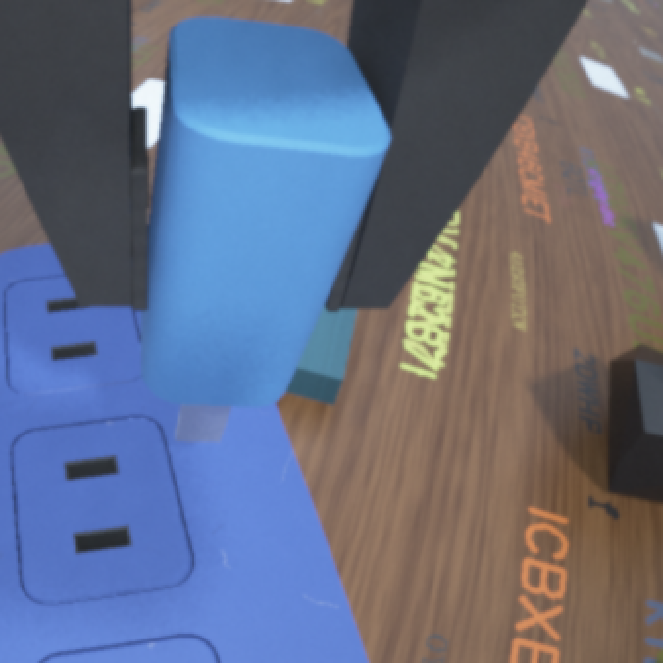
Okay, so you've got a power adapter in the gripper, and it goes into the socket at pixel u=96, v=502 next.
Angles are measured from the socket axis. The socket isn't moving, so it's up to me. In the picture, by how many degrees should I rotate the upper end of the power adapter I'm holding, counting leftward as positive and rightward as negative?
4.2°
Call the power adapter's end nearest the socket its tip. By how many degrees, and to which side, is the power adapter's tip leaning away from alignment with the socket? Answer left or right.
4.2 degrees, left
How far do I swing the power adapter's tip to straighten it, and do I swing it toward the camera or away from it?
7.0°, toward the camera
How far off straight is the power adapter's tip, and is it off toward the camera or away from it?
7.0°, away from the camera
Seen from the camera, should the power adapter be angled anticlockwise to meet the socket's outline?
Yes
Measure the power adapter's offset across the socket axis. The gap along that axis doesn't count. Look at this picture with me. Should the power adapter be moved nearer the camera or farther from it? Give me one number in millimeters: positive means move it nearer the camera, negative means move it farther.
+11.1 mm
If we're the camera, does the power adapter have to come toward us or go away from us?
toward us
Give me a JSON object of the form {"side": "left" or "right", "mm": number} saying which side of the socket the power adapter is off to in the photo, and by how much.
{"side": "right", "mm": 14.7}
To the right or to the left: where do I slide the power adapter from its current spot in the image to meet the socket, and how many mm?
To the left, 14.7 mm
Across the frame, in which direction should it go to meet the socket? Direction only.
left
